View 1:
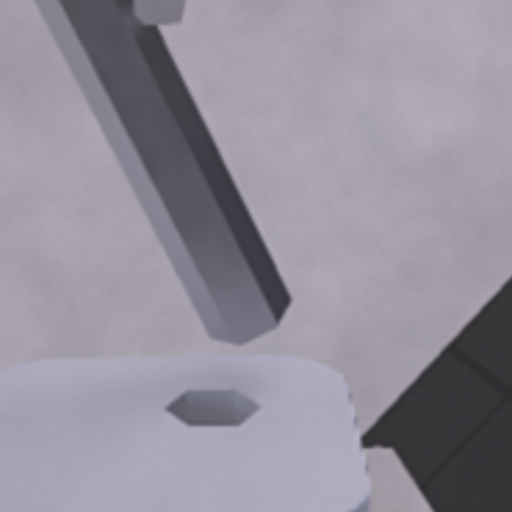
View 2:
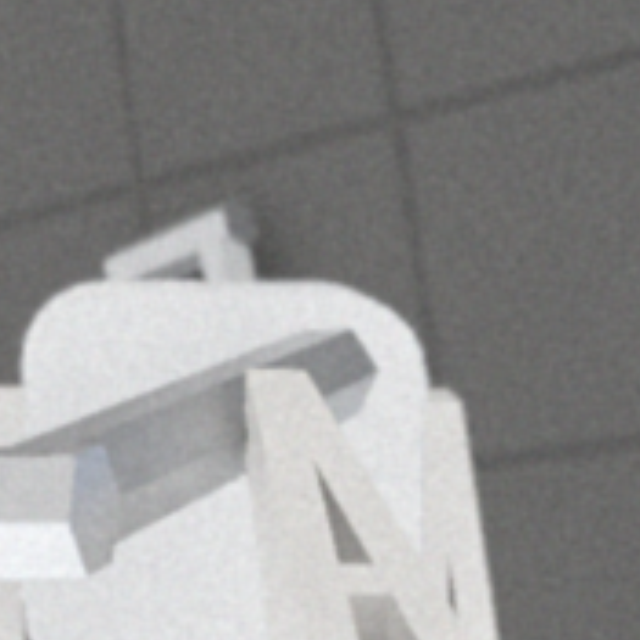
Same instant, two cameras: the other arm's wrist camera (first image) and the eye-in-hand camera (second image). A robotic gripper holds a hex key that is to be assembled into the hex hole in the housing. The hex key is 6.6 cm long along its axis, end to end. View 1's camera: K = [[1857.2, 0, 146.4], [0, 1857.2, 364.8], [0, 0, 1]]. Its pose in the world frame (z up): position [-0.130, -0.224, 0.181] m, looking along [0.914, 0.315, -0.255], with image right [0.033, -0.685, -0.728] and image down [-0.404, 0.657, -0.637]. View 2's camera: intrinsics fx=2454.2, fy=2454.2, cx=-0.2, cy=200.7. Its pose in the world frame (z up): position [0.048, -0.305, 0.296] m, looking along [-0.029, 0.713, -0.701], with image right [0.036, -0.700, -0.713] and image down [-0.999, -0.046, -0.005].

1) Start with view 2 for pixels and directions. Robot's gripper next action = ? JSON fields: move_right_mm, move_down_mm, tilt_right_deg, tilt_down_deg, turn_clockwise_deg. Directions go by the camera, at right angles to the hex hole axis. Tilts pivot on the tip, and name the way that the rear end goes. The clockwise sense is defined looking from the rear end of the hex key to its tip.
{"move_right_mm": -4.0, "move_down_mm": 6.0, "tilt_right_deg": 25, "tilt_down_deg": -3, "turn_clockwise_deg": 5}
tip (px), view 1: [253, 323]
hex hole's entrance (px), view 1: [212, 407]
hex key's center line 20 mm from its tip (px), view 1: [159, 139]
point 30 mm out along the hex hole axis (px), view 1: [210, 85]
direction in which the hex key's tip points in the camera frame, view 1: [0.44, 0.80, 0.41]
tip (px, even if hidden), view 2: [333, 371]
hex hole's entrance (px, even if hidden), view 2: [277, 433]
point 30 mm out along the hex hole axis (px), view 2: [323, 484]
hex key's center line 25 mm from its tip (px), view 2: [234, 416]
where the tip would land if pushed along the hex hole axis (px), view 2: [324, 364]
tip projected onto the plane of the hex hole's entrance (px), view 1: [253, 379]
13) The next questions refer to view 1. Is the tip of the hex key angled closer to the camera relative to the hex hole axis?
no
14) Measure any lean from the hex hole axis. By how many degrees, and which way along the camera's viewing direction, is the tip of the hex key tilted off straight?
4° away from the camera
